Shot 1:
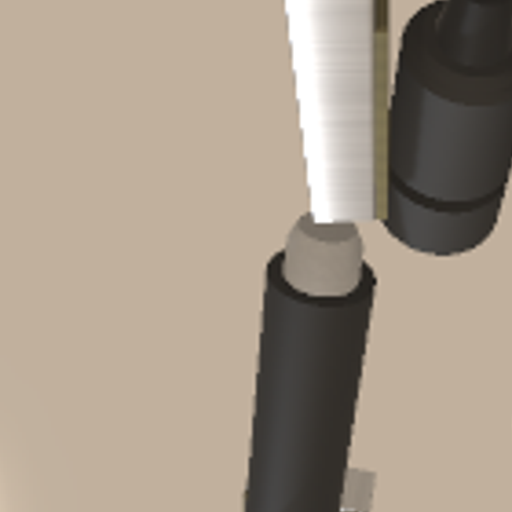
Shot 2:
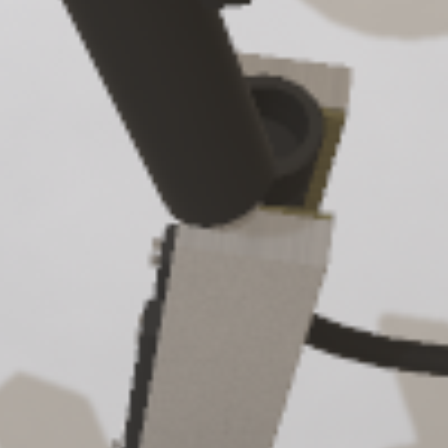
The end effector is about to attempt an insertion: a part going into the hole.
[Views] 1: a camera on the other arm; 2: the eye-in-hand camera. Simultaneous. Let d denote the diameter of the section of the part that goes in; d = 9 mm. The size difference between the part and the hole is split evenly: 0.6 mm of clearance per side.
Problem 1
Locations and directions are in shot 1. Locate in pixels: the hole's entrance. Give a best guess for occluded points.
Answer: [436, 207]
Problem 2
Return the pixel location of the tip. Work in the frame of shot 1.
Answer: [327, 226]
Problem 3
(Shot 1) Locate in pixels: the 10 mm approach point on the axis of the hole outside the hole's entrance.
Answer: [424, 264]
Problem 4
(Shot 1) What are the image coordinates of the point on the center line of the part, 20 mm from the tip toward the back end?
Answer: [309, 372]
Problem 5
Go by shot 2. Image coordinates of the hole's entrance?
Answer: [265, 123]
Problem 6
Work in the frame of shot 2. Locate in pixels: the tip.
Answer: [229, 205]
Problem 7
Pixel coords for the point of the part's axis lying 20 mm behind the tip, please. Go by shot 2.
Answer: [185, 103]
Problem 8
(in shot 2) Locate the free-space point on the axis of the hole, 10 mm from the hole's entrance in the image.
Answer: [277, 70]
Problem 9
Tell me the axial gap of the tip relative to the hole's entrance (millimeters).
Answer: 1.4
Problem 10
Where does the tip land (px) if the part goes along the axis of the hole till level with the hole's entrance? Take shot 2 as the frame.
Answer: [228, 212]
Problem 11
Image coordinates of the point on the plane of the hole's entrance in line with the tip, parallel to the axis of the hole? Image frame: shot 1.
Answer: [328, 217]
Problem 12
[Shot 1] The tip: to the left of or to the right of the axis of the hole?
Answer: Left
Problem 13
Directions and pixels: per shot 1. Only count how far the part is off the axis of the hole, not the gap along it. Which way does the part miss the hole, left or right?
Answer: left
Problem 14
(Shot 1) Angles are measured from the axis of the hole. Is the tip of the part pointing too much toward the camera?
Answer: No
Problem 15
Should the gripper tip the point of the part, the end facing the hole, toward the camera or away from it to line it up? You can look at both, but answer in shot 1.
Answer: Toward the camera
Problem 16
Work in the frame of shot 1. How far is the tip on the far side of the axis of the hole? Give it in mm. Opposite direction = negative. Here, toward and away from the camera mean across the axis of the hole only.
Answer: -4.2
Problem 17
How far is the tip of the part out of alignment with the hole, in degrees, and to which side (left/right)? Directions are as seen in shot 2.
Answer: 20 degrees, right
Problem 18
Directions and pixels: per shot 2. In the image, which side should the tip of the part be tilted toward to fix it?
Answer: Left
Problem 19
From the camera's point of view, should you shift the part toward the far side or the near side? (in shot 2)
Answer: The far side
